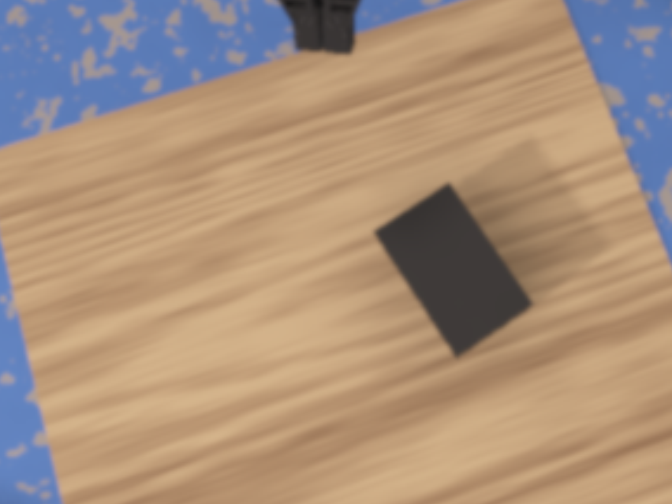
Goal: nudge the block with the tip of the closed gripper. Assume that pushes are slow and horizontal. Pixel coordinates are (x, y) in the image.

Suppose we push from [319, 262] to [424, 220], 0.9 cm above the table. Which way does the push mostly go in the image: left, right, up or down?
right

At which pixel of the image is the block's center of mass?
[452, 272]

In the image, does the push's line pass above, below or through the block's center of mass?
Above it

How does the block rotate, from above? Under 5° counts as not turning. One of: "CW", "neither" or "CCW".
CW
